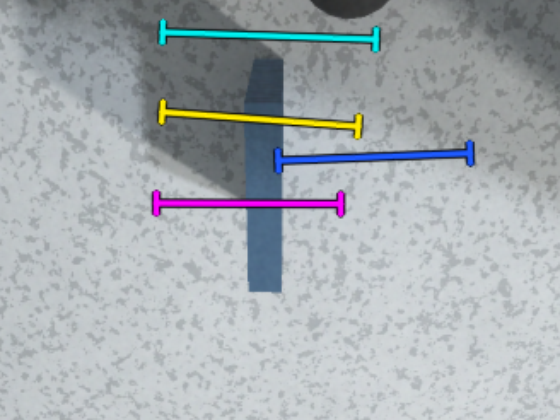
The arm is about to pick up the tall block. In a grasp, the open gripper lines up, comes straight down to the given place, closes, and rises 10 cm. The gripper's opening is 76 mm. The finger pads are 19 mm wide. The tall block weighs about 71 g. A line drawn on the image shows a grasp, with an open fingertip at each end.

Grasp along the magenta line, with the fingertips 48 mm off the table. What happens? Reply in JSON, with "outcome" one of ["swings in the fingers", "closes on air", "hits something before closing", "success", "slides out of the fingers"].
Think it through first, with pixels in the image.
Open fingertips: (156, 203) and (340, 204)
Way in: clear.
The fingers overlap it by 44 mm from their tips.
Width at the pads: 14 mm
Once gripped, the pads press on it head-on.
Weight: about 71 g
Center of mass: (267, 167), 14 mm horizontally from the middle of where it's gripped
The pads can hold that.
Answer: {"outcome": "success"}
